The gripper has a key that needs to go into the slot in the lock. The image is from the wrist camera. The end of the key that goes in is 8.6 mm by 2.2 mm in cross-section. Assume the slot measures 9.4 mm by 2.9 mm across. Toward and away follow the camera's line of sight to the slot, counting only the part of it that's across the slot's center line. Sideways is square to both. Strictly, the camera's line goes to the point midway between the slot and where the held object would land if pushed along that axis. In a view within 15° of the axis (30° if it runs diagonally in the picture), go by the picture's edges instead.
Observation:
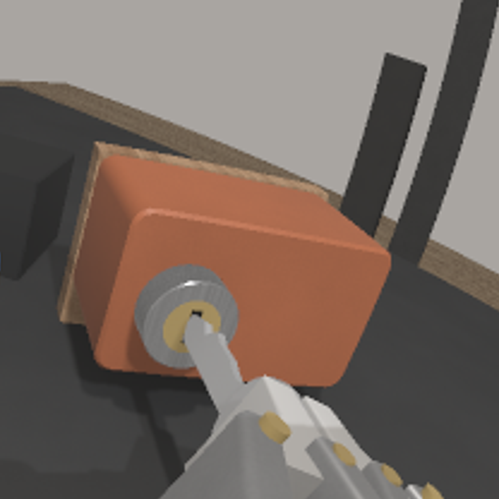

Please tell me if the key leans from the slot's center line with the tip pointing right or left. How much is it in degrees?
0 degrees
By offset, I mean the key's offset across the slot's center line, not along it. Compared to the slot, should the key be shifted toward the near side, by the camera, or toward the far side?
Toward the far side, 3.2 mm.
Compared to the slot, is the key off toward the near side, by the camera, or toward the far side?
Toward the near side, 3.2 mm.
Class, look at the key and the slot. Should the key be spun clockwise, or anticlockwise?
anticlockwise
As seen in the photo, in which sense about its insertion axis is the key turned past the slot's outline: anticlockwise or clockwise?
clockwise
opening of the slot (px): [191, 327]
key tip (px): [193, 319]
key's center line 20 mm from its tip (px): [220, 369]
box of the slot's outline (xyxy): [180, 309, 203, 344]
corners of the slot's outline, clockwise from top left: [192, 309], [203, 311], [191, 344], [180, 343]
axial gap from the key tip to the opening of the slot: 2.1 mm
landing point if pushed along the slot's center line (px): [191, 315]
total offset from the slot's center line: 3.4 mm
